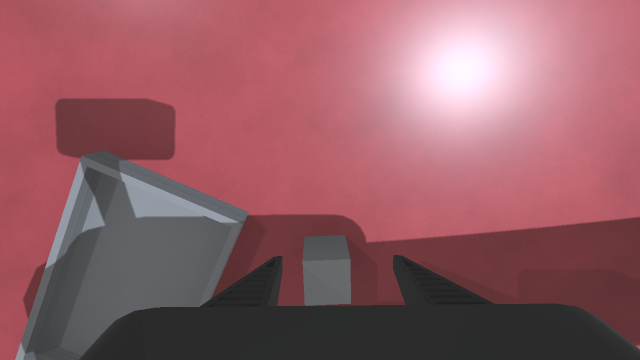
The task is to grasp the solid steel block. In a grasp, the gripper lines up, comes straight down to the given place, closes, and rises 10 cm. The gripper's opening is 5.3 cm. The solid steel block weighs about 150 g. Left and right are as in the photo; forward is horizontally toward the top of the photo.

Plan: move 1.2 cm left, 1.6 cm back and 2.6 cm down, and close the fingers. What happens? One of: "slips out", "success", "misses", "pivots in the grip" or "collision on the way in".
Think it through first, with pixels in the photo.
Open fingertips: (266, 269) and (361, 268)
Their height above the table: 1.2 cm
Way in: clear.
The fingers overlap it by 2.1 cm from their tips.
Width at the pads: 2.3 cm
Once gripped, the pads press on it head-on.
Weight: about 150 g
Center of mass: (326, 267), 0.2 cm horizontally from the middle of where it's gripped
The pads can hold that.
Answer: success
